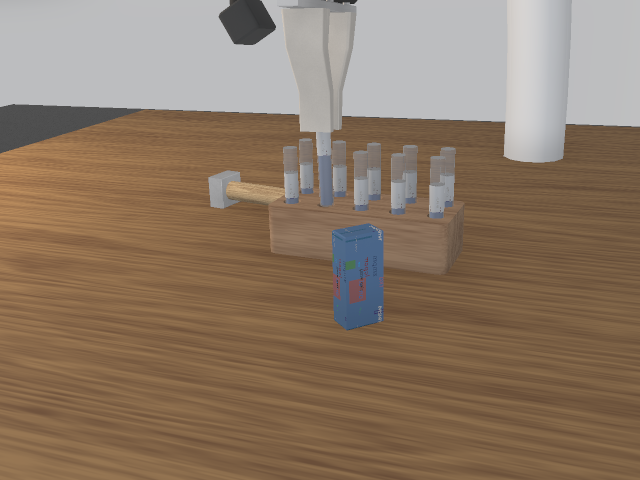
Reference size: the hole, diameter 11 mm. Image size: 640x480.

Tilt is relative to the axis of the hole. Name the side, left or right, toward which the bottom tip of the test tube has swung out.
right

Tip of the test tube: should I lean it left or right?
Left.
